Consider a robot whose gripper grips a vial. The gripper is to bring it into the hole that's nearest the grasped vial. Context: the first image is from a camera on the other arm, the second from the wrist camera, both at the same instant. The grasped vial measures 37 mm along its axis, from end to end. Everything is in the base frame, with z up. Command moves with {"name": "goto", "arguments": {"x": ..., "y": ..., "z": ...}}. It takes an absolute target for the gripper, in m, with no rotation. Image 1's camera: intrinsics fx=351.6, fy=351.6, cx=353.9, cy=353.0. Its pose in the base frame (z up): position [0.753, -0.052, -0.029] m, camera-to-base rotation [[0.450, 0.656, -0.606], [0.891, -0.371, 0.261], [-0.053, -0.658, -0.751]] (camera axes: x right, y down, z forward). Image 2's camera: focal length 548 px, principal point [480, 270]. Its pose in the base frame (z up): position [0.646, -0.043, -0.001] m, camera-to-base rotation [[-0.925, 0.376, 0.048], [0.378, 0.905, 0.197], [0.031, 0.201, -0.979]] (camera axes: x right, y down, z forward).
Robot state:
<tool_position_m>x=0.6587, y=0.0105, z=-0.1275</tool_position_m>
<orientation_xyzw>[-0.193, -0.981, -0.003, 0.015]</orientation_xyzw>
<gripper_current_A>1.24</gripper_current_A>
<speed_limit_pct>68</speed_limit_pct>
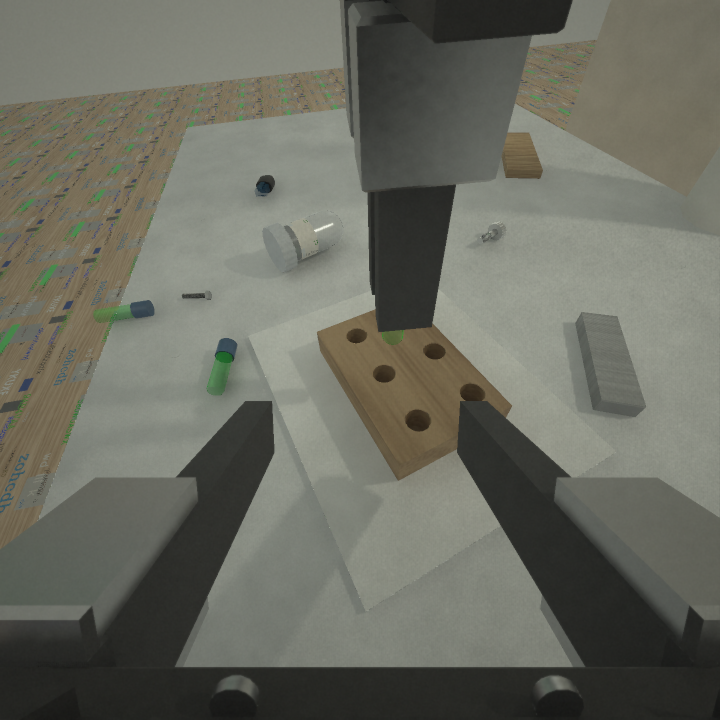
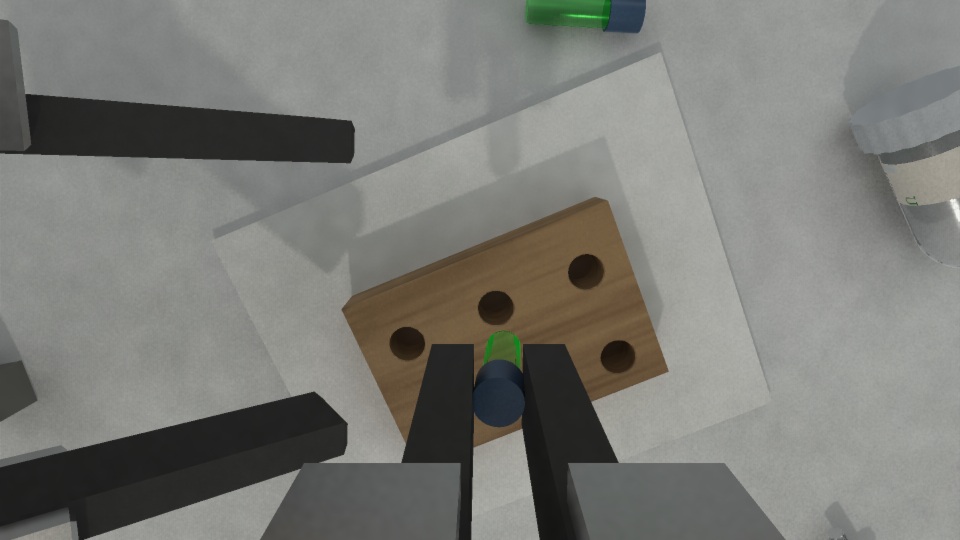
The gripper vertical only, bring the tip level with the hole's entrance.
{"name": "goto", "arguments": {"x": 0.6587, "y": 0.0105, "z": -0.1536}}

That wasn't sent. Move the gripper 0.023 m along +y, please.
{"name": "goto", "arguments": {"x": 0.6587, "y": 0.0335, "z": -0.1275}}
